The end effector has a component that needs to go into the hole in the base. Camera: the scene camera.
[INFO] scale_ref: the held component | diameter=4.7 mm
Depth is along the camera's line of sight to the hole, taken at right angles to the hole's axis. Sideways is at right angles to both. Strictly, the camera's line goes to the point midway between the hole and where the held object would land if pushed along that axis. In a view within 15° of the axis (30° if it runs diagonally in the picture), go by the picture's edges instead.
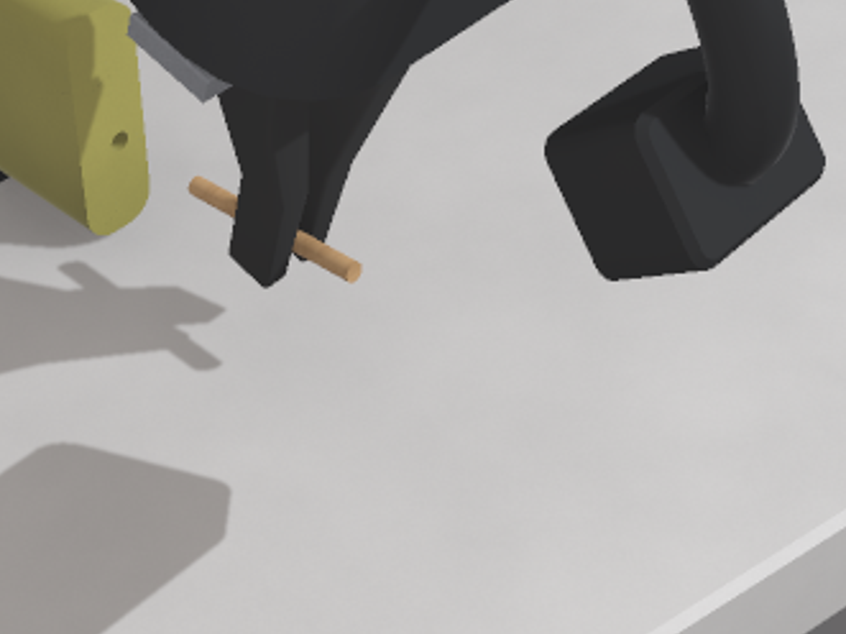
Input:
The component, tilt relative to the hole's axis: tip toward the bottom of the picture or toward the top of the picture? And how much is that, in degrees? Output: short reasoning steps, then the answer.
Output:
Tip at (196, 185)
30 mm back along its center line: (290, 237)
If it were straight, that would be at (289, 242)
The difference has a component of 5.0 px toward the top of the picture
At about 4.64 px/mm, that's 5.0 / 4.64 = 1.1 mm
Its tail end leans asin(1.1 / 30) = 2° that way, so its tip points toward the bottom of the picture
Answer: Down, 2°

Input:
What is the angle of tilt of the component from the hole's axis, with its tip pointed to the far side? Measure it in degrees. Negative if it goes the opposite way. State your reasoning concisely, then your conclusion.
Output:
If it were straight, the component would be seen about 52° from end-on
It's seen about 51° from end-on
Its tail end leans 52 - 51 = 1° to the near side, so its tip points to the far side
Answer: 1
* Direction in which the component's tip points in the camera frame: [-0.68, -0.32, 0.66]

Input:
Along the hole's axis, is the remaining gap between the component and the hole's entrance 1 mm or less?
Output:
No
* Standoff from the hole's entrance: 26.6 mm
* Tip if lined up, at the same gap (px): (195, 188)
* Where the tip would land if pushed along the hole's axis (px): (119, 138)
